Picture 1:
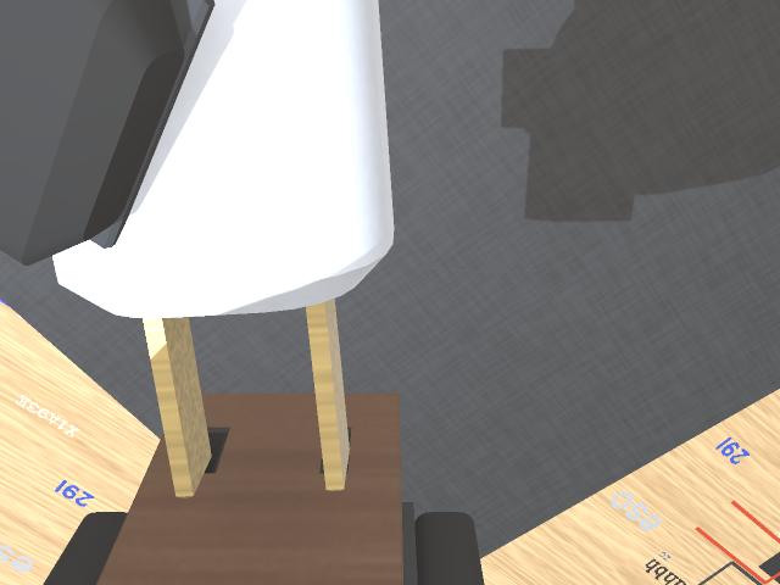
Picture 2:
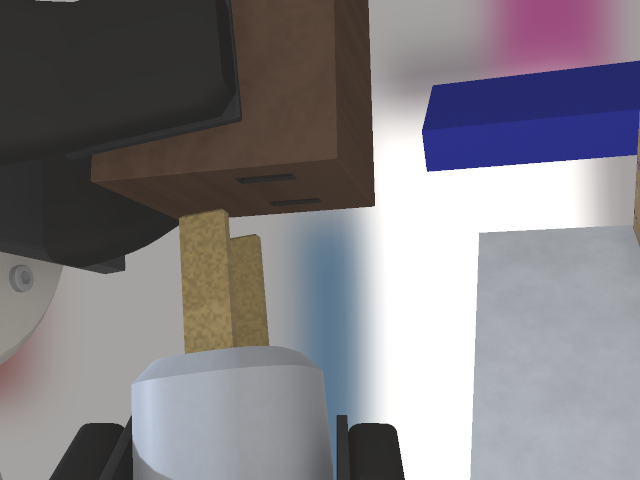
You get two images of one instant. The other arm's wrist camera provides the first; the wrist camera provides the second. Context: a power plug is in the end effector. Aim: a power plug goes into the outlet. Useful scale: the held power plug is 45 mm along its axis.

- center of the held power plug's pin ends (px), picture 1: (266, 475)
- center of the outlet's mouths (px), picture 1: (272, 449)
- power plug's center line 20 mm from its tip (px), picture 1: (236, 257)
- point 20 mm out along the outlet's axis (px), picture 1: (258, 266)
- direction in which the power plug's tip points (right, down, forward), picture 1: [0.07, 0.94, 0.33]
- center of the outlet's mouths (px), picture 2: (281, 191)
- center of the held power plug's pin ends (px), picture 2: (222, 226)
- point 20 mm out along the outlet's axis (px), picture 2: (282, 340)
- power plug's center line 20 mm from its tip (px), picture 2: (231, 370)
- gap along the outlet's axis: 0.40 cm
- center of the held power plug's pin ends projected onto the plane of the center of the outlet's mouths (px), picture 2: (222, 198)
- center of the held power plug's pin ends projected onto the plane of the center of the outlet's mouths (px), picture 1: (269, 511)
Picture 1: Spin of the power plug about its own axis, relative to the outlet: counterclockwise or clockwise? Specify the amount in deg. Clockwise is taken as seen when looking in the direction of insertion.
1° clockwise
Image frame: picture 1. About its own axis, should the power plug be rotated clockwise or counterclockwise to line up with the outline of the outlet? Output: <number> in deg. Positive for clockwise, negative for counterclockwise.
-1
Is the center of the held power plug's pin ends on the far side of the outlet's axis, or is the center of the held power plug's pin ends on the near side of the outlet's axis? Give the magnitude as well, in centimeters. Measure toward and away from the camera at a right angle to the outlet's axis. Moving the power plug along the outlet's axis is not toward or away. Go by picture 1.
0.91 cm to the near side
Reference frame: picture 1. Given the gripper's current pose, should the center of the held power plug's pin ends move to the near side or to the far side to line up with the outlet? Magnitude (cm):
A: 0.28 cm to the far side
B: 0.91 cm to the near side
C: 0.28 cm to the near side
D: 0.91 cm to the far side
D
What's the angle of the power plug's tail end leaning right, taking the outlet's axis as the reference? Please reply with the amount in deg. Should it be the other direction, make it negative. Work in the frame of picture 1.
-3
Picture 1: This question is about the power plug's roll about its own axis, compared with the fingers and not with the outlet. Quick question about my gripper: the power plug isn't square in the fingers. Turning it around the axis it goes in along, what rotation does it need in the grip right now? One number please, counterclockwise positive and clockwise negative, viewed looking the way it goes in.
-13°
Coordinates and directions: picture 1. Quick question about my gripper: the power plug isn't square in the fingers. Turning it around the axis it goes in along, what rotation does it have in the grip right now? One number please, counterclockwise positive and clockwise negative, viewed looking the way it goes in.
13°
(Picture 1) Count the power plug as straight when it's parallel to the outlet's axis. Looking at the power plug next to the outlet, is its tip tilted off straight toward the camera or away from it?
Its tip is tilted off toward the camera.
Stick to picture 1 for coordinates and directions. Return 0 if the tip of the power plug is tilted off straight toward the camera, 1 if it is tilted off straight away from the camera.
0
